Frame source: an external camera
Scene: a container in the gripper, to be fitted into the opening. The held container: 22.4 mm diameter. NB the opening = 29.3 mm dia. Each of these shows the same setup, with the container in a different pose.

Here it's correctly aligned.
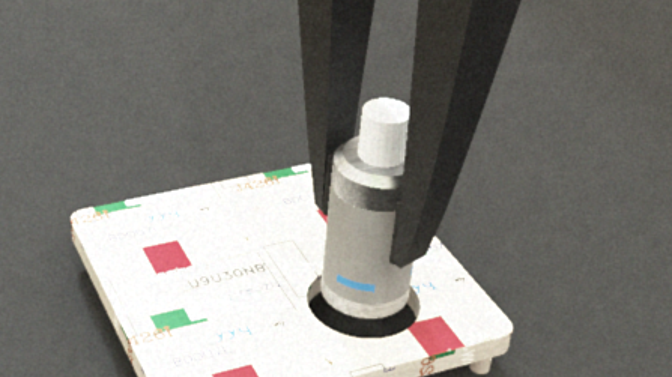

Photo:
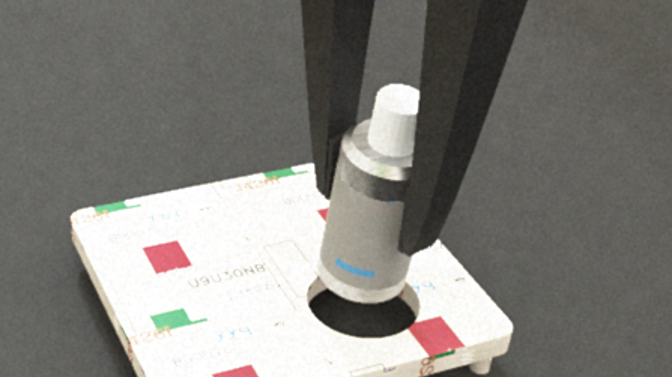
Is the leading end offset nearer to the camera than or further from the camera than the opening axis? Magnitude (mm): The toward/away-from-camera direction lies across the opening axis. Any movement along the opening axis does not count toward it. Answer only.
1.6 mm nearer
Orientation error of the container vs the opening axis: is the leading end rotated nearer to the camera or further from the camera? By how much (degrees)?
5 degrees further
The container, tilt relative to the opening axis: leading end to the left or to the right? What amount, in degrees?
5 degrees left
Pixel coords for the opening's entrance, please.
[363, 300]
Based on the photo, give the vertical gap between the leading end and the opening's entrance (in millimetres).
8.9

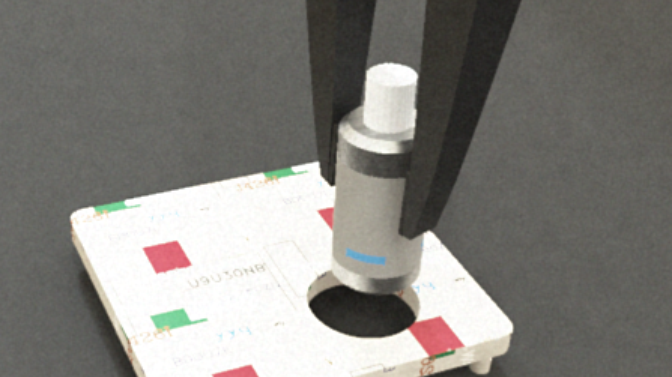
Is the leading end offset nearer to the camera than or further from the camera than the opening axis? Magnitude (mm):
1.7 mm nearer
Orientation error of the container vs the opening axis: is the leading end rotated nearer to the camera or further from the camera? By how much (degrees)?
2 degrees nearer
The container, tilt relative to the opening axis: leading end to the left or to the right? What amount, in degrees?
2 degrees right
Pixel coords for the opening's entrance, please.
[363, 300]
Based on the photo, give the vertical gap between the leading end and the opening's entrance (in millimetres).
10.8

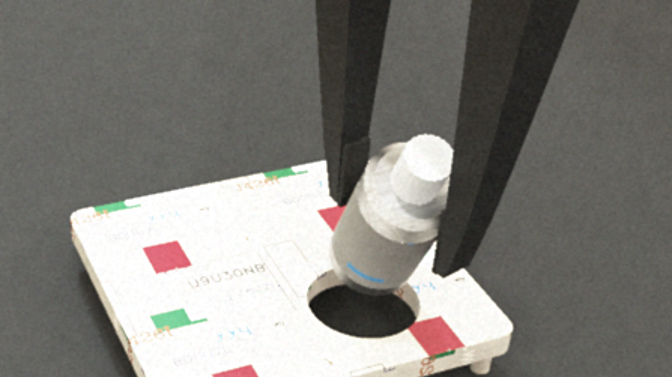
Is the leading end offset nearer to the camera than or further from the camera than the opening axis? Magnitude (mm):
4.8 mm further
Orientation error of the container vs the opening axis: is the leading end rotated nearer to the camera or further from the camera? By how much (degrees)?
28 degrees further
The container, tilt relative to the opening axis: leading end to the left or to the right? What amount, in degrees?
10 degrees left
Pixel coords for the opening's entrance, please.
[363, 300]
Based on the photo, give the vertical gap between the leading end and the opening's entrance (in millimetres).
10.5

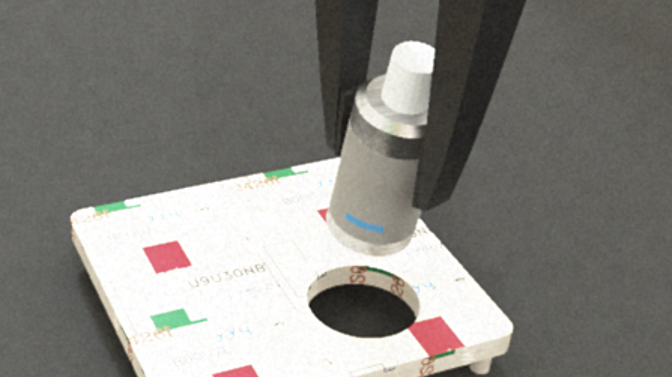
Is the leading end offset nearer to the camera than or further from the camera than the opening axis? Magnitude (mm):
6.6 mm further
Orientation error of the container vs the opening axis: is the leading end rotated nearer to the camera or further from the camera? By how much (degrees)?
8 degrees further
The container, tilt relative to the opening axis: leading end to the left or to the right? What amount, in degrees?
6 degrees left
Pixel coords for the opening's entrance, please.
[363, 300]
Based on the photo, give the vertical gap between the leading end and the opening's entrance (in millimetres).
17.8

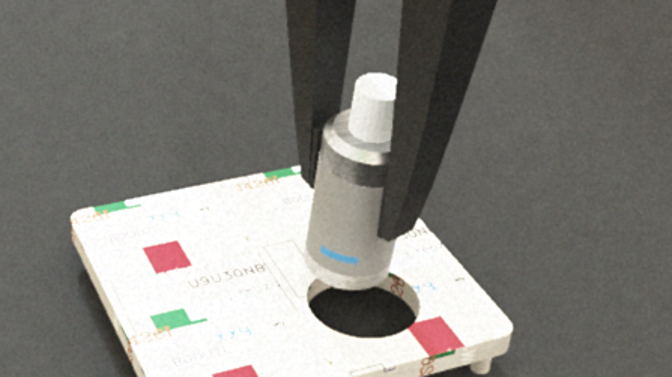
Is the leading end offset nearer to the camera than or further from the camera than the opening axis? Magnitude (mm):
5.0 mm further
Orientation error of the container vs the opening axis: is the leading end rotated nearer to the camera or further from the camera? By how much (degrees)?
3 degrees further
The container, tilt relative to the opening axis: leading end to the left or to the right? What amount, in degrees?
3 degrees left
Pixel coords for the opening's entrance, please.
[363, 300]
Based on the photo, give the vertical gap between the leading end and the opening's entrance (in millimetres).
6.6
